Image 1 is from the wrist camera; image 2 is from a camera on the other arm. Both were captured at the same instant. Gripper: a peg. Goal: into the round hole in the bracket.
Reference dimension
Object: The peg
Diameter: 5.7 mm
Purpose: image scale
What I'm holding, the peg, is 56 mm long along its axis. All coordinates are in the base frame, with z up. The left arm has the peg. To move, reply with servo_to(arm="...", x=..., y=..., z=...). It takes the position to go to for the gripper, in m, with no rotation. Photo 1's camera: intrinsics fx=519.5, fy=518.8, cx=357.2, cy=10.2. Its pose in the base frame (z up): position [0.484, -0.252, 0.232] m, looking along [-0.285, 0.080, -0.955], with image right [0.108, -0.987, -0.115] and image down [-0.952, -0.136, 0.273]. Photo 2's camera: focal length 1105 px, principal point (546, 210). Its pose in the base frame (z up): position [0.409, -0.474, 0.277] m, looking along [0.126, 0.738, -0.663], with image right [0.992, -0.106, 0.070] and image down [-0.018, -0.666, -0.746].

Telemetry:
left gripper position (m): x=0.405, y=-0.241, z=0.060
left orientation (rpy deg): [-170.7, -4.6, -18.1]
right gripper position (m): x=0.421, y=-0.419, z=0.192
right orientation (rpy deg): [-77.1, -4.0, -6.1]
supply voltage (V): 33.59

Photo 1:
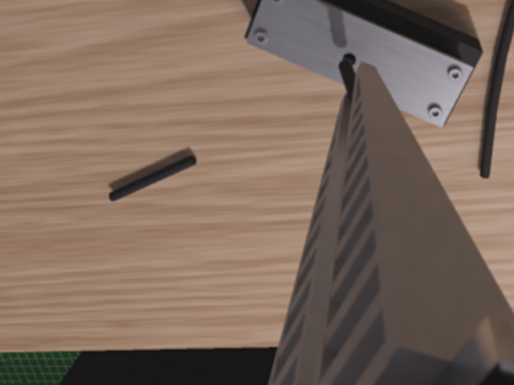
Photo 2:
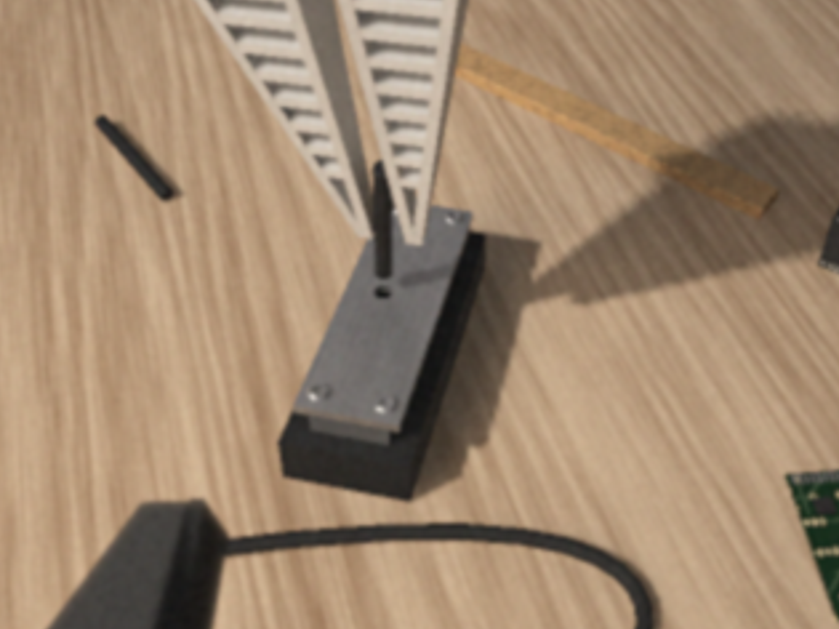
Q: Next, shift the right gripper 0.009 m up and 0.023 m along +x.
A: servo_to(arm="right", x=0.444, y=-0.419, z=0.201)
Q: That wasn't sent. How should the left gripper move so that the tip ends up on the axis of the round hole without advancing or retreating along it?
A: servo_to(arm="left", x=0.405, y=-0.242, z=0.060)
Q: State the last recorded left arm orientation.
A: [-170.7, -4.6, -18.1]
